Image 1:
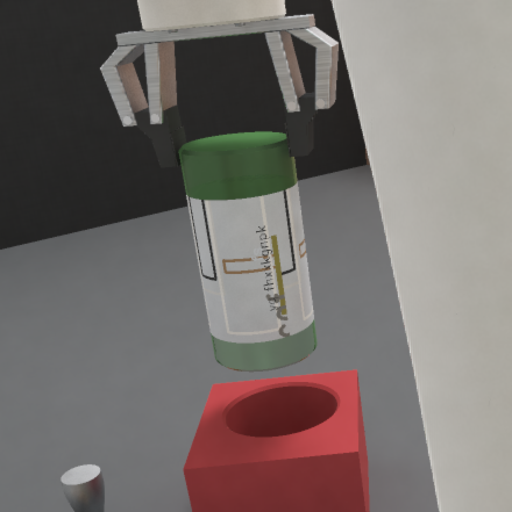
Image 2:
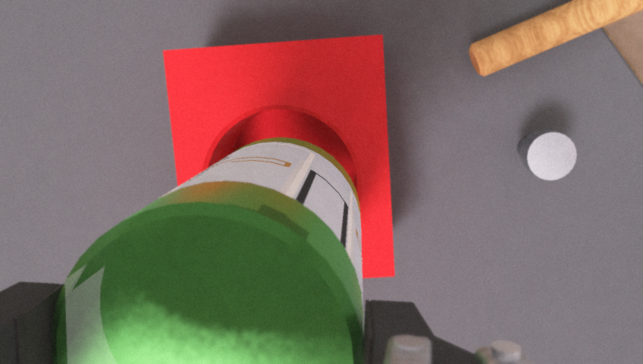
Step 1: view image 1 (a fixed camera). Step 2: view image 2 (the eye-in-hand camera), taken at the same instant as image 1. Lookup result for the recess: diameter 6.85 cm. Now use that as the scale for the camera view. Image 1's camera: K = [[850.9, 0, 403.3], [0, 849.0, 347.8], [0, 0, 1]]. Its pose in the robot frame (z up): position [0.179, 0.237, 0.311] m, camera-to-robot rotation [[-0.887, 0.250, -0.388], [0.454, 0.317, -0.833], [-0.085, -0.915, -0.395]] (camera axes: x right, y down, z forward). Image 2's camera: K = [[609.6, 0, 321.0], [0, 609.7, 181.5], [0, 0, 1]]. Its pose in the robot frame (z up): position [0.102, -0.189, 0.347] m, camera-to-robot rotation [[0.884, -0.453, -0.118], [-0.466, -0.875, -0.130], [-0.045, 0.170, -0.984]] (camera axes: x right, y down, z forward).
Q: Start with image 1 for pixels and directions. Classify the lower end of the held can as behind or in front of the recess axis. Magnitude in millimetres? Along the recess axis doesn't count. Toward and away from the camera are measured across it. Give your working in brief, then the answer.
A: Leading end at (266, 351), recess at (281, 407)
Gap along the axis ≈ 35.8 mm
Pushed straight in, it lands at (275, 404)
Its miss has a component of 4.1 px away from the viewer
Scale that way ≈ 0.71 px/mm
Offset = 4.1 / 0.71 = 5.8 mm
Answer: Behind, 5.8 mm

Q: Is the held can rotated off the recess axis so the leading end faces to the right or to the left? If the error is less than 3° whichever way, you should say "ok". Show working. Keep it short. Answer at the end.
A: Leading end at (266, 351)
50 mm back along its center line: (254, 272)
If it were straight, that would be at (253, 272)
The difference has a component of 1.1 px to the right
At about 1.76 px/mm, that's 1.1 / 1.76 = 0.6 mm
Its rear end leans asin(0.6 / 50) = 1° that way, so its leading end points to the left
Answer: ok

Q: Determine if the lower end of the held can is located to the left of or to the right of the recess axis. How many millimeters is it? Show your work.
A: Leading end at (266, 351), recess at (281, 407)
Gap along the axis ≈ 35.8 mm
Pushed straight in, it lands at (275, 404)
Its miss has a component of 5.4 px to the left
Scale that way ≈ 1.65 px/mm
Offset = 5.4 / 1.65 = 3.3 mm
Answer: Left, 3.3 mm

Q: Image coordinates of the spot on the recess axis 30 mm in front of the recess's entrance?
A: (274, 363)

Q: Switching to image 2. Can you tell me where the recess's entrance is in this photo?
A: (281, 186)

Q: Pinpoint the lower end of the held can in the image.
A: (282, 214)

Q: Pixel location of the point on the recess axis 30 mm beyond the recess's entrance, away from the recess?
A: (272, 199)

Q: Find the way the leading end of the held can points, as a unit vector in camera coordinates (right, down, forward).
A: [0.06, -0.17, 0.98]

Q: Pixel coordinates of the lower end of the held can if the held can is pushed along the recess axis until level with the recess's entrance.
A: (291, 196)
